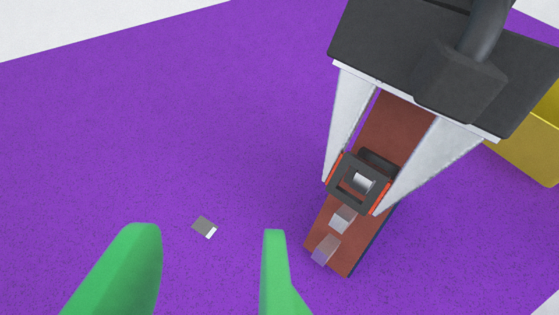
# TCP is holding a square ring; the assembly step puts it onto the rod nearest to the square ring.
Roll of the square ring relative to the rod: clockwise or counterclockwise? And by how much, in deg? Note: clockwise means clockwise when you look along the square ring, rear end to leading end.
Clockwise, 1°

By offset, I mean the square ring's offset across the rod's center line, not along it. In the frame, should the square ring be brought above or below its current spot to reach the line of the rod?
Below

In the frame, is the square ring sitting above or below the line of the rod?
Above
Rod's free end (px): (360, 184)
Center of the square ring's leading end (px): (357, 182)
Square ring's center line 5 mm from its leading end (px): (355, 184)
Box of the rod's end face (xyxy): [348, 172, 372, 196]
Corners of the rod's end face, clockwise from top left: (356, 172), (372, 182), (364, 196), (348, 186)
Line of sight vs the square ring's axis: 25°
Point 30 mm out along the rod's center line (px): (346, 197)
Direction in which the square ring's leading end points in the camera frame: [0.53, -0.23, 0.81]
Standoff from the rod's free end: 9.0 mm
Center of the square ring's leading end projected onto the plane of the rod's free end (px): (361, 178)
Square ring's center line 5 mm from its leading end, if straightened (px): (355, 184)
